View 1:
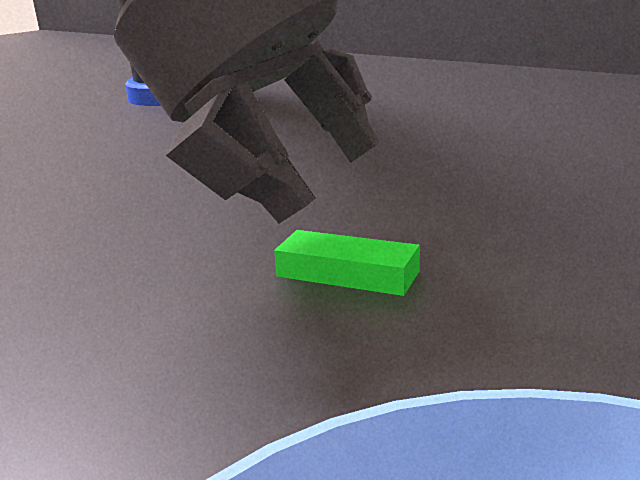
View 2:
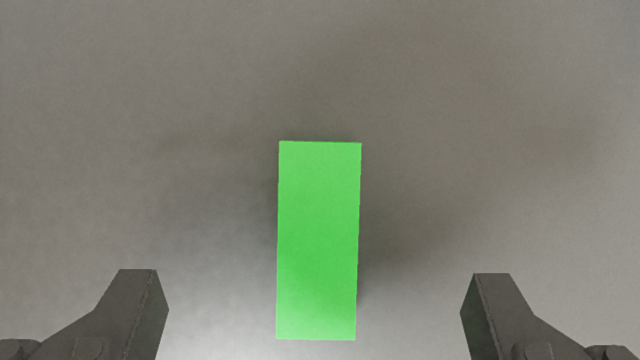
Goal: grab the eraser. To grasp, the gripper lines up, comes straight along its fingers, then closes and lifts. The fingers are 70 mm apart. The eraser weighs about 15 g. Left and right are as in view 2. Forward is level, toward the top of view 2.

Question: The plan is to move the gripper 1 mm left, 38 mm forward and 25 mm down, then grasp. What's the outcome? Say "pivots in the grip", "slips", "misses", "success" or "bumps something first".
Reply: misses

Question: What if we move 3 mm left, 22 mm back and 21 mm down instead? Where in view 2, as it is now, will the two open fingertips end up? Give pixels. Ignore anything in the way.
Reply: (180, 341) and (429, 344)

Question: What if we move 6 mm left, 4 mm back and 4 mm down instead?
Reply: (146, 301) and (436, 304)

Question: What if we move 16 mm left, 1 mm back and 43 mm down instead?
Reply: (155, 249) and (373, 252)

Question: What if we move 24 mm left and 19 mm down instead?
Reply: (97, 267) and (356, 270)

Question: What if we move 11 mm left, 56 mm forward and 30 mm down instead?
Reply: (151, 62) and (399, 65)
